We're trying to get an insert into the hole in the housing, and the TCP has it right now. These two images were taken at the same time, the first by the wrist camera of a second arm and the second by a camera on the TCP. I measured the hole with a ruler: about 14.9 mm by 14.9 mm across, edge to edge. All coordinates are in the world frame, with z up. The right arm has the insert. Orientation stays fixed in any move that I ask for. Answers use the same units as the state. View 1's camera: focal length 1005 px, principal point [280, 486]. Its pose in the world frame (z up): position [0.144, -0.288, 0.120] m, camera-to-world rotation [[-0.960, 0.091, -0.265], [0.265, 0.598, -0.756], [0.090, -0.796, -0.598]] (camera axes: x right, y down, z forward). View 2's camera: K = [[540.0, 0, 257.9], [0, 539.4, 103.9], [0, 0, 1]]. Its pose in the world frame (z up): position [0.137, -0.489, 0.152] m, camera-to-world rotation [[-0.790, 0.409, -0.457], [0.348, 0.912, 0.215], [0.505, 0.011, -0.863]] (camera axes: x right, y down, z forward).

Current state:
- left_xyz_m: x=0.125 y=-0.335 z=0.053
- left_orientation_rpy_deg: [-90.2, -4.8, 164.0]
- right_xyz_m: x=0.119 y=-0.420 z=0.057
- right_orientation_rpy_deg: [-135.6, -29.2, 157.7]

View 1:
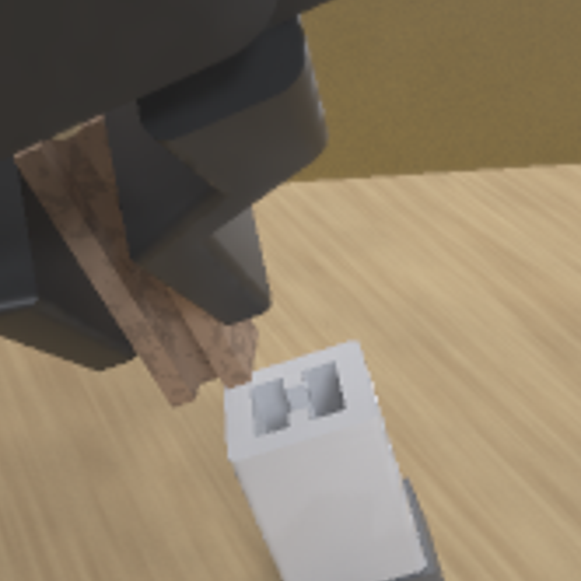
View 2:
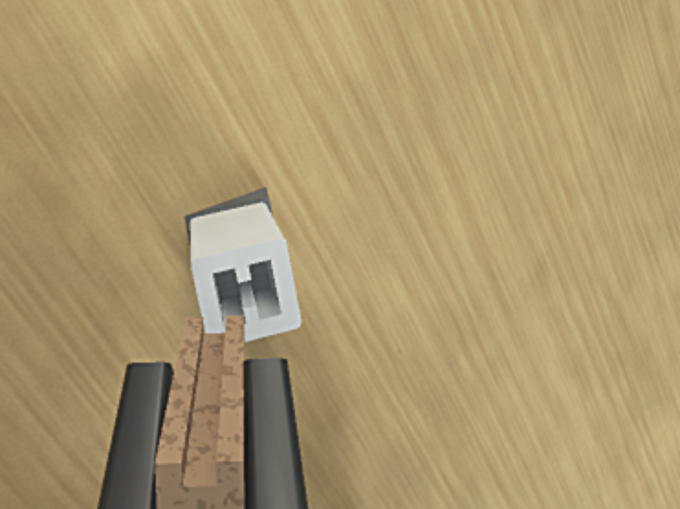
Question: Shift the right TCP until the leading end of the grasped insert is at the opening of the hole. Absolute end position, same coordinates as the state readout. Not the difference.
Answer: x=0.105 y=-0.421 z=0.050

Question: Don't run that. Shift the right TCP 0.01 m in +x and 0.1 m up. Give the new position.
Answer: x=0.129 y=-0.420 z=0.157
